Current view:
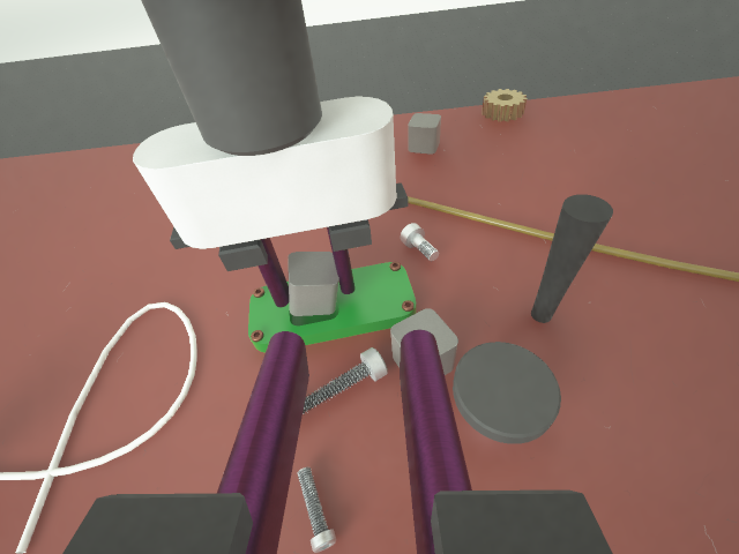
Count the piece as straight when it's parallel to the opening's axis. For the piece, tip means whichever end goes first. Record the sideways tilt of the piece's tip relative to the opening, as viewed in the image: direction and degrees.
Left, 13°
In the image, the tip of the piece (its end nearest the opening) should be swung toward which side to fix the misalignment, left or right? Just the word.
right
